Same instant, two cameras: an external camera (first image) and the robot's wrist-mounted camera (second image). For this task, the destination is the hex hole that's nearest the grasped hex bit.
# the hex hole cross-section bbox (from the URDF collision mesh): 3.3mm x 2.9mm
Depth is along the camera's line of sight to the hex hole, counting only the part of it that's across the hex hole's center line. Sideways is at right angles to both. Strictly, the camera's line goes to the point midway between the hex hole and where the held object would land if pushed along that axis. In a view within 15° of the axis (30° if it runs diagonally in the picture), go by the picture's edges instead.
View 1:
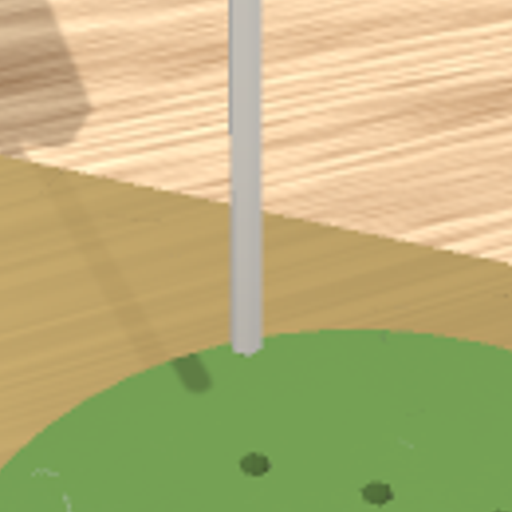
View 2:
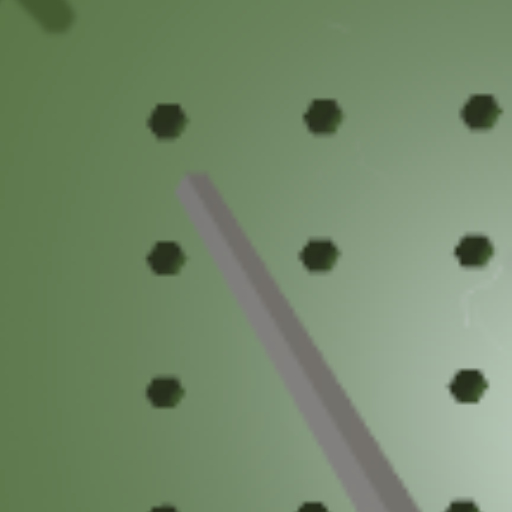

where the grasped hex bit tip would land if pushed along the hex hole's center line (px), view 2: (153, 121)
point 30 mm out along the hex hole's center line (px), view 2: (264, 275)
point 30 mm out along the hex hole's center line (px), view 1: (259, 224)
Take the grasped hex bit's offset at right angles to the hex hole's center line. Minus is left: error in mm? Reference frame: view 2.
-0.9 mm
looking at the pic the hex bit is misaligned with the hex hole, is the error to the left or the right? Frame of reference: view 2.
to the left
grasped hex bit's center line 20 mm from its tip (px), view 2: (258, 294)
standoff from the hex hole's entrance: 14.9 mm
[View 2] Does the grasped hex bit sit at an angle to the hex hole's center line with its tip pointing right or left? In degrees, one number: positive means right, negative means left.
0
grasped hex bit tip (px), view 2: (195, 190)
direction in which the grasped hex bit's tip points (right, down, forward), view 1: [0.02, 0.85, 0.53]
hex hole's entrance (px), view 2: (167, 121)
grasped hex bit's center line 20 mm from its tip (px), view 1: (245, 173)
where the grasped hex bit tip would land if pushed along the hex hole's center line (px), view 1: (244, 461)
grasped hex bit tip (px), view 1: (246, 346)
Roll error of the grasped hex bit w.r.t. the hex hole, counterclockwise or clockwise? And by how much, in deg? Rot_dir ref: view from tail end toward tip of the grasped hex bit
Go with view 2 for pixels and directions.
Hard to tell from this view: probably between 22° clockwise and 9° counterclockwise. A closer look or another angle would help.
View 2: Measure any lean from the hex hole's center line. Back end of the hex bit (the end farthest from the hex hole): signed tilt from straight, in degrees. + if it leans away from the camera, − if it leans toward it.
-3°
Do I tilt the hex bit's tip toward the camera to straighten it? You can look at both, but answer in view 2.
Yes.
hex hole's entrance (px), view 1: (255, 464)
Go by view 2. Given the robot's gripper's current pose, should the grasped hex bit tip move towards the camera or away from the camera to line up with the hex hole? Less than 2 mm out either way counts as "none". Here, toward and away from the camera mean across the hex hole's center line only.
none
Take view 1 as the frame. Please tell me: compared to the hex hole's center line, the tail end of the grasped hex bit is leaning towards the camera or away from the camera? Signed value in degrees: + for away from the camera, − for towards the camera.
3
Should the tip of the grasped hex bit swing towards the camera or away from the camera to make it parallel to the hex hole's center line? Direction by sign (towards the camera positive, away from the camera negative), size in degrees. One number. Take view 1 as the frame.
-3
